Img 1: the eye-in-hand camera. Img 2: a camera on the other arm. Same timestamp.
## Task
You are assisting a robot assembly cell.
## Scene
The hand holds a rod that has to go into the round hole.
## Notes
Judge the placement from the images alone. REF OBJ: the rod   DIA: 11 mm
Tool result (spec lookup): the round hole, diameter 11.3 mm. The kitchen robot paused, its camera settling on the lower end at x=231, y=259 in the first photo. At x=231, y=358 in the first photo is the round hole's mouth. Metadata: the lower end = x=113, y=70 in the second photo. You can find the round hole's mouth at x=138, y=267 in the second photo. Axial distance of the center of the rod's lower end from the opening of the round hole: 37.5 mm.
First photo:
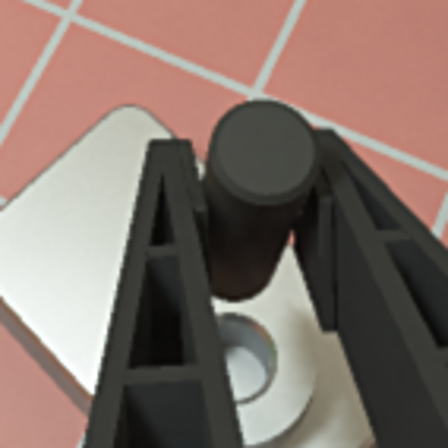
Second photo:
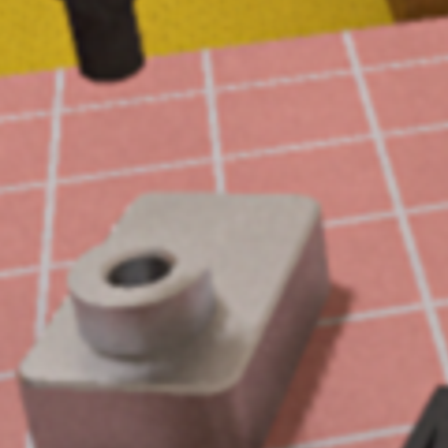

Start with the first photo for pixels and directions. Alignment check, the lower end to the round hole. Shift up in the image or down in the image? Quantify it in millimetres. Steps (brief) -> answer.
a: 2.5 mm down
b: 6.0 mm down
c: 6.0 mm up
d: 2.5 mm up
Lower end at x=231, y=259, round hole at x=231, y=358
Gap along the axis ≈ 37.5 mm
Pushed straight in, it lands at x=226, y=341
Its miss has a component of 17.4 px up in the image
Scale that way ≈ 6.96 px/mm
Offset = 17.4 / 6.96 = 2.5 mm
So: a
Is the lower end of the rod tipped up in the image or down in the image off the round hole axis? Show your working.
Lower end at x=231, y=259
30 mm back along its center line: x=255, y=182
If it were straight, that would be at x=236, y=169
The difference has a component of 13.4 px down in the image
At about 9.05 px/mm, that's 13.4 / 9.05 = 1.5 mm
Its tail end leans asin(1.5 / 30) = 3° that way, so its lower end points up in the image
So: Up
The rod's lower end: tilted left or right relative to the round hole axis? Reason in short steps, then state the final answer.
Lower end at x=231, y=259
30 mm back along its center line: x=255, y=182
If it were straight, that would be at x=236, y=169
The difference has a component of 18.3 px right
At about 9.62 px/mm, that's 18.3 / 9.62 = 1.9 mm
Its tail end leans asin(1.9 / 30) = 4° that way, so its lower end points left
So: Left
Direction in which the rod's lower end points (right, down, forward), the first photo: [0.02, 0.47, 0.88]
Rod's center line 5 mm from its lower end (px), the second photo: x=107, y=43
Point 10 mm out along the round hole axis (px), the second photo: x=129, y=218
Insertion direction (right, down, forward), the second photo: [0.04, 0.88, 0.47]
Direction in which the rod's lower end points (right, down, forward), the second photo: [0.03, 0.84, 0.54]
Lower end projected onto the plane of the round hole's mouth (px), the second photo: x=149, y=261
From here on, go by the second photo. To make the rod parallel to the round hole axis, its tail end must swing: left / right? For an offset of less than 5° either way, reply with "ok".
ok
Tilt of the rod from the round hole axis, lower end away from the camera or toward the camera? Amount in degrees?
4° away
